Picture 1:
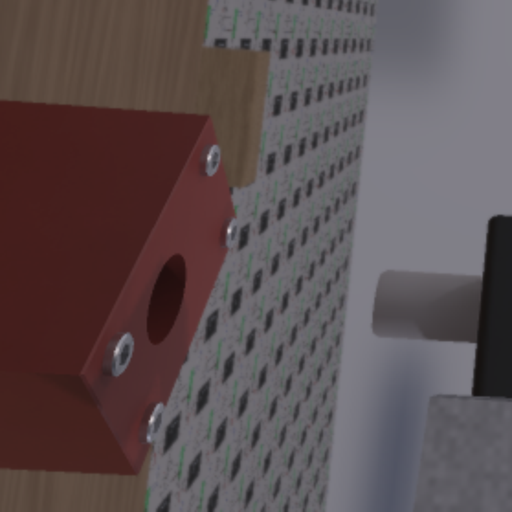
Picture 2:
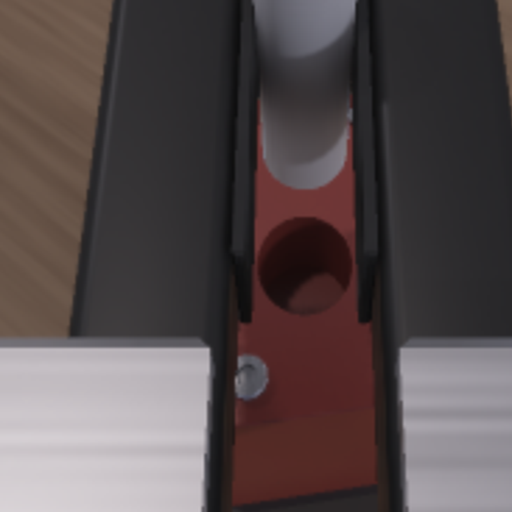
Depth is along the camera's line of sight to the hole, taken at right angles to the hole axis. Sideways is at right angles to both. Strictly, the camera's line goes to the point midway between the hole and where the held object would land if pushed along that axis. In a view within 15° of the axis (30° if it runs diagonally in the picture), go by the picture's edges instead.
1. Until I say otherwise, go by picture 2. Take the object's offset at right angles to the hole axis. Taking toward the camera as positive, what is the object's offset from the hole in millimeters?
-1.6 mm
